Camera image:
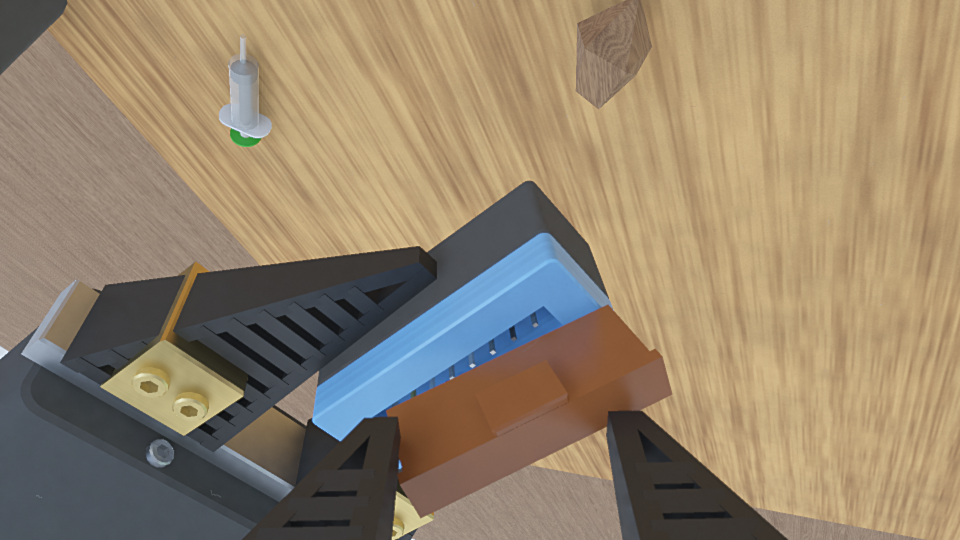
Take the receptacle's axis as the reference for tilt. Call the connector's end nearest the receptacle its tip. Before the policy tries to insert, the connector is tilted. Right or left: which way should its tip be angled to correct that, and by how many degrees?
Right, 12 degrees
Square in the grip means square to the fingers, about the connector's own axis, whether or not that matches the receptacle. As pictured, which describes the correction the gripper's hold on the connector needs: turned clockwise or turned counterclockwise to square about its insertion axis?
It needs to be turned clockwise.
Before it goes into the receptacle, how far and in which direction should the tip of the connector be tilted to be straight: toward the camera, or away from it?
7° toward the camera
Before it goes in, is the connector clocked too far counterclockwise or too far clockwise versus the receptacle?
clockwise
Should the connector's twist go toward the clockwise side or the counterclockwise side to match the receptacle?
counterclockwise
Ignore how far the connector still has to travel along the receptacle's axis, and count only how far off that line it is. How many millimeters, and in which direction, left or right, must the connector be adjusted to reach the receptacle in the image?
6.6 mm, left
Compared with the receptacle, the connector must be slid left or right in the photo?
Left
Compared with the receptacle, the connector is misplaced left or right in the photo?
Right
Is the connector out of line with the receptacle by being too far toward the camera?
Yes
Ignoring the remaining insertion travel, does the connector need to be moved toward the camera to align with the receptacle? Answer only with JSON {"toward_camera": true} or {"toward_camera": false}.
{"toward_camera": false}
